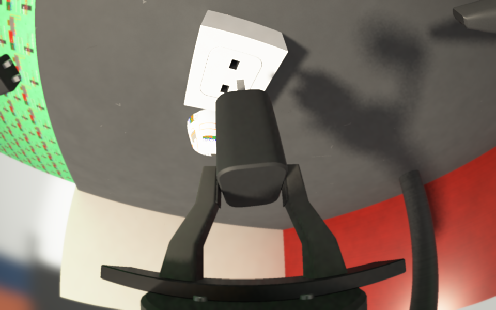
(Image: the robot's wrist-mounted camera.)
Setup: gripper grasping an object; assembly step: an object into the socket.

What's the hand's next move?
Swing the object's tail end 5° left and 2° farther from the camera, pivoting on its tip. Roll it 22° clockwise, as seen from its tail end. Shift the object 8.1 mm left and 3.4 mm farther from the camera. Then guide it straight in.
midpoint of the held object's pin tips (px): x=241, y=98
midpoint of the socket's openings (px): x=229, y=77
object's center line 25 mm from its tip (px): x=245, y=132
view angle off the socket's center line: 38°
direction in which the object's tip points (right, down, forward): [-0.10, -0.84, 0.53]
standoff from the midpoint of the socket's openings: 24.1 mm
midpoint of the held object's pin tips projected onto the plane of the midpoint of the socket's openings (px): x=241, y=73
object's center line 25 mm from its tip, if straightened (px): x=241, y=133
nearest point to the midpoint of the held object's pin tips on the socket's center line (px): x=227, y=102
